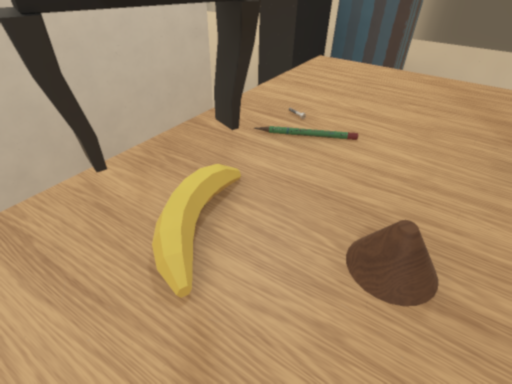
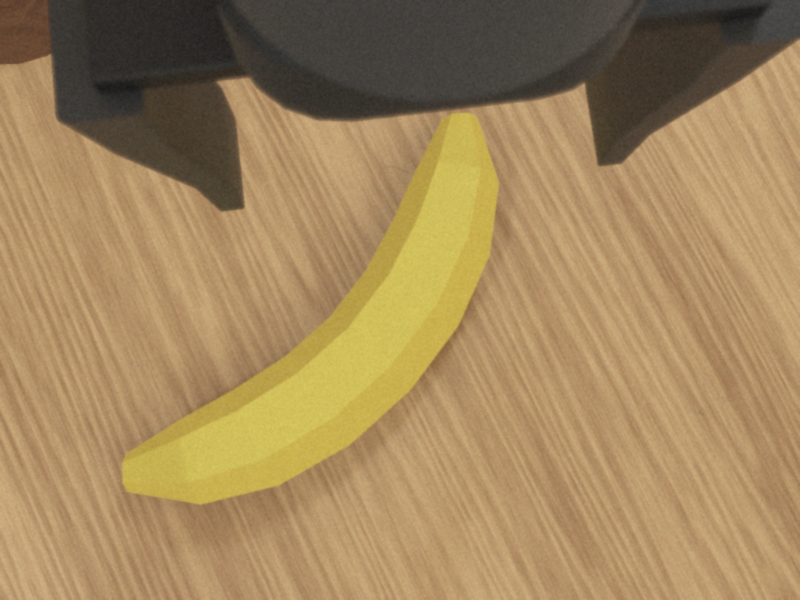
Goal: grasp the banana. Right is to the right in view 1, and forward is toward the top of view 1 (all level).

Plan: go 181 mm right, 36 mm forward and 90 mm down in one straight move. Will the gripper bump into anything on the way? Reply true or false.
true
